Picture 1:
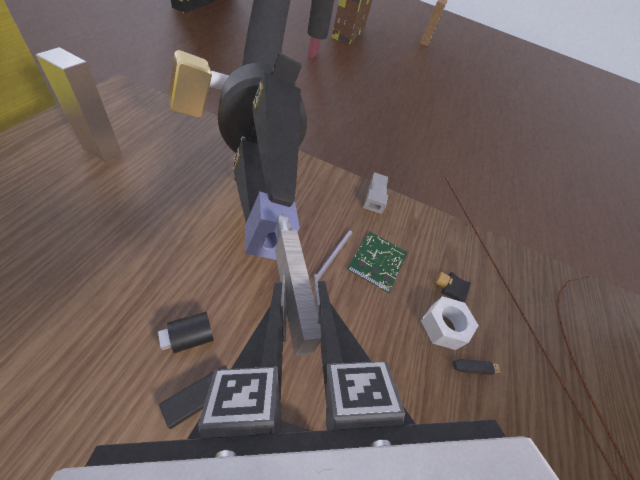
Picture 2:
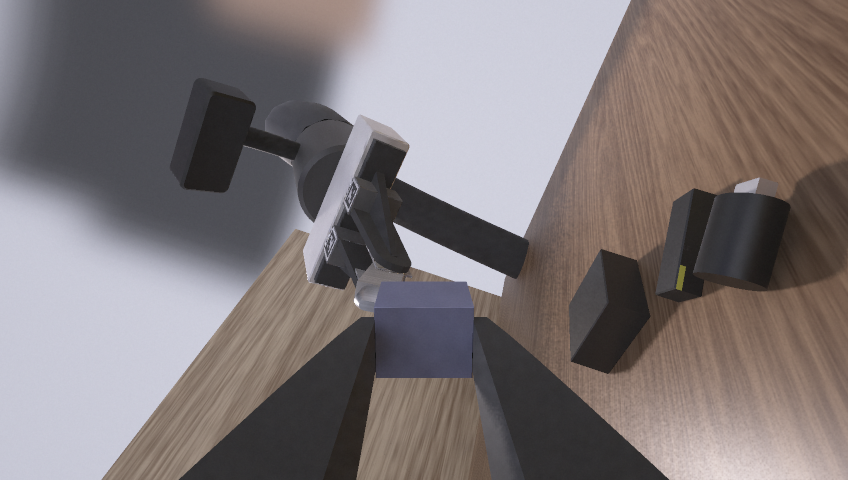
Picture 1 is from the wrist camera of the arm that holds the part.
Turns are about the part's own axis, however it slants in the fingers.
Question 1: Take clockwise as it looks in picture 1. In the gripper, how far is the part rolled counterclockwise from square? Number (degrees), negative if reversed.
-15
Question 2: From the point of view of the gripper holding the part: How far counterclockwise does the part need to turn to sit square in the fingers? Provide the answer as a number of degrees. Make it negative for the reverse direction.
15
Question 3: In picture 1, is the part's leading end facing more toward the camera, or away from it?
away
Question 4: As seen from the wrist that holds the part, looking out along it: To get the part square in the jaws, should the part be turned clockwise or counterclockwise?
counterclockwise
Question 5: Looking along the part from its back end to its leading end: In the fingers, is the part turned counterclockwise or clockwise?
clockwise
